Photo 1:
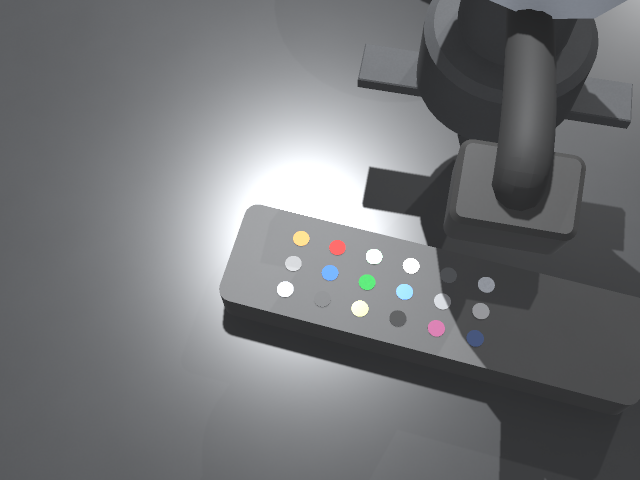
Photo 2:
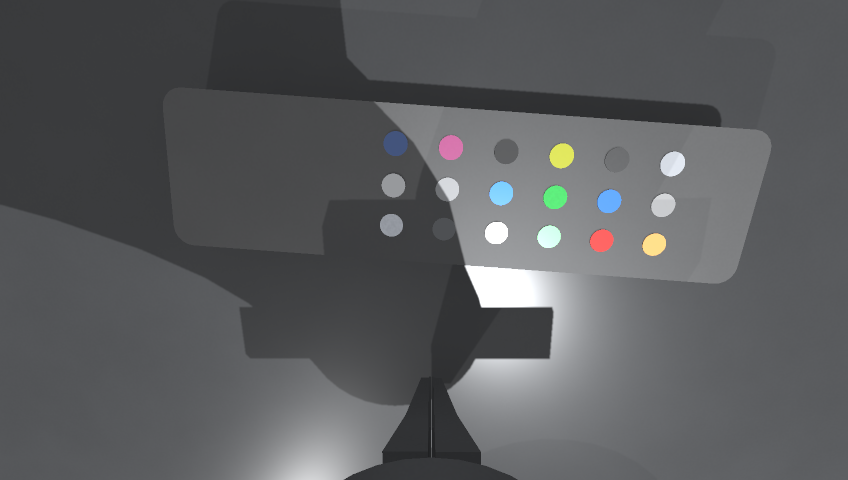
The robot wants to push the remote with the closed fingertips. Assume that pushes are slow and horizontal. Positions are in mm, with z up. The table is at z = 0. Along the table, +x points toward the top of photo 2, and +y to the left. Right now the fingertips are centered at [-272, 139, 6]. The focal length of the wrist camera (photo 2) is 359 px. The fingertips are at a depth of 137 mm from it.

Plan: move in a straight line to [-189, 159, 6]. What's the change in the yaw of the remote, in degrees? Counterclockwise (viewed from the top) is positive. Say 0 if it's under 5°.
-22

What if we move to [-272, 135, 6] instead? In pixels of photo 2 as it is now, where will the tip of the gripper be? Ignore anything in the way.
[441, 395]
